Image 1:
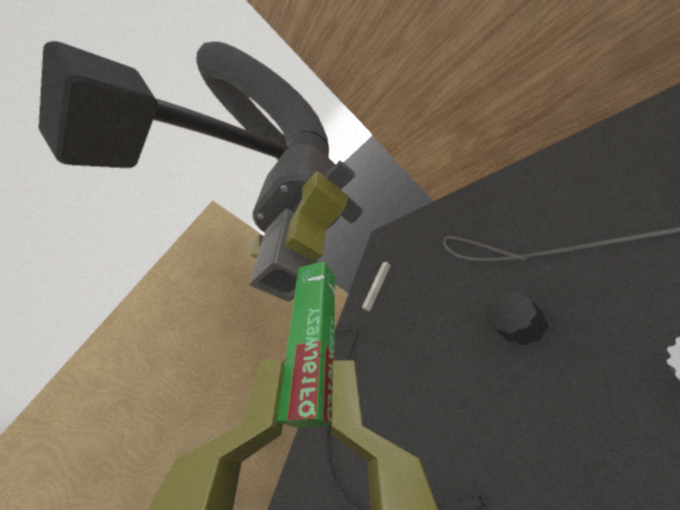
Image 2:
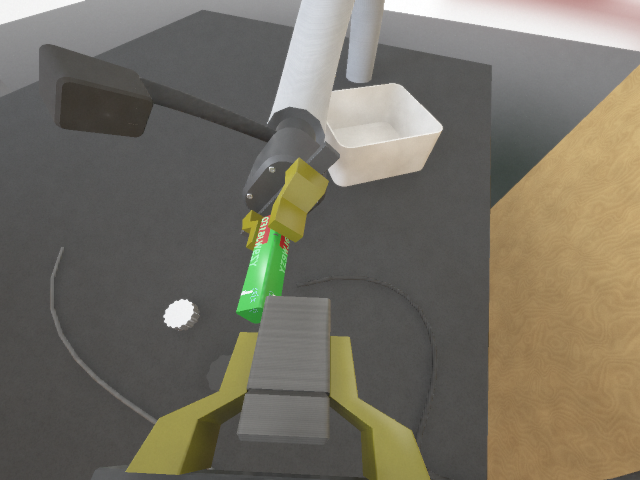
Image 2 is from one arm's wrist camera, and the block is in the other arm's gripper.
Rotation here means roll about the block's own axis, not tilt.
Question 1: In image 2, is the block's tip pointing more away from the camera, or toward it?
Toward
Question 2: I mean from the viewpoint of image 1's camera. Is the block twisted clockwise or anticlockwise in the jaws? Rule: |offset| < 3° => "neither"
Anticlockwise
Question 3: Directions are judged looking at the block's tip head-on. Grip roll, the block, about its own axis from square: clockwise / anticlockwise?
Clockwise
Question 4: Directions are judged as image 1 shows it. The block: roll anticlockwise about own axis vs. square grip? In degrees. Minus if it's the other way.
22
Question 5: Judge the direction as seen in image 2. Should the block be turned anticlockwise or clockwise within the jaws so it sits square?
Anticlockwise
